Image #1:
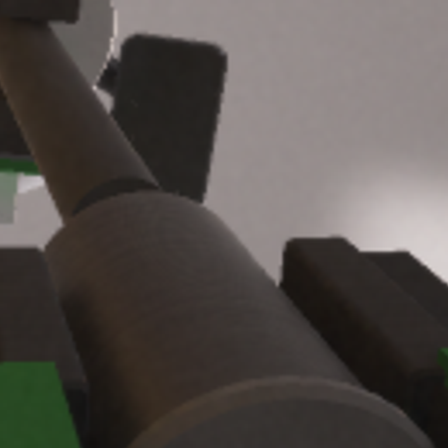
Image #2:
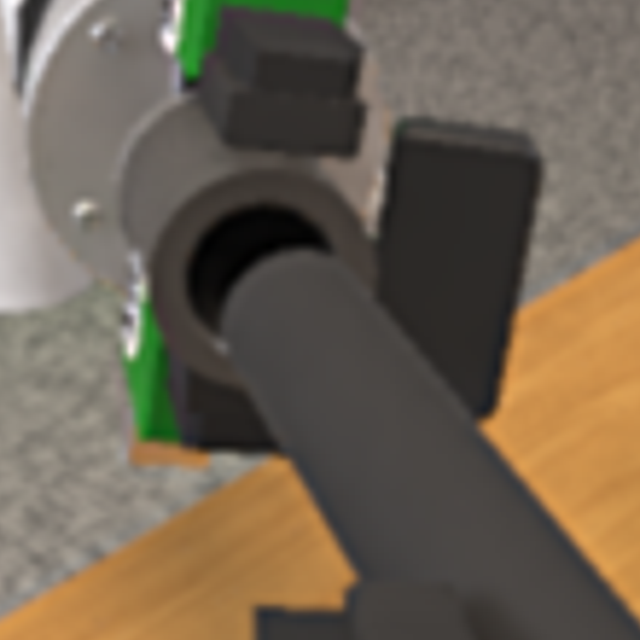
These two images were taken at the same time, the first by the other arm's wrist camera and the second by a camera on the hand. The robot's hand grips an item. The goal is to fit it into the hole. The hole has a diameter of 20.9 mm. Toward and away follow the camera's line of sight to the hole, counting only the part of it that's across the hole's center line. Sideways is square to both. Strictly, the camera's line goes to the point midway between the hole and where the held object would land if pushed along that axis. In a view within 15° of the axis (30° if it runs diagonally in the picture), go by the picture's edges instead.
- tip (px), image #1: (120, 223)
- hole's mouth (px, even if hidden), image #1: (138, 293)
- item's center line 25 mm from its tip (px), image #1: (81, 152)
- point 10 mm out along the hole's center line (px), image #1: (121, 259)
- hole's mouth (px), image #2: (263, 280)
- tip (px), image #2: (294, 320)
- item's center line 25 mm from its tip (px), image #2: (365, 422)
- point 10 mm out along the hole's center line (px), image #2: (275, 306)
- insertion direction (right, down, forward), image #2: [-0.14, -0.34, 0.93]
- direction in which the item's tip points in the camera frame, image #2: [-0.26, -0.41, 0.88]
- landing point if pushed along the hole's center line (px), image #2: (261, 255)
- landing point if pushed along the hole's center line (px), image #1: (163, 297)
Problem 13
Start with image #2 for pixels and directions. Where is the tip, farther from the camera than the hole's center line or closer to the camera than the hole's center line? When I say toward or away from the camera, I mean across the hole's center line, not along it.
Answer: closer
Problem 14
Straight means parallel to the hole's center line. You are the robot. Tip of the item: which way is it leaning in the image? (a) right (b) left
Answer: b
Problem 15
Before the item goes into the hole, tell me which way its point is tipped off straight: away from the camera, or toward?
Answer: Toward
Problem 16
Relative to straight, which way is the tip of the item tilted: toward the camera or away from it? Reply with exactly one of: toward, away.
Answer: toward
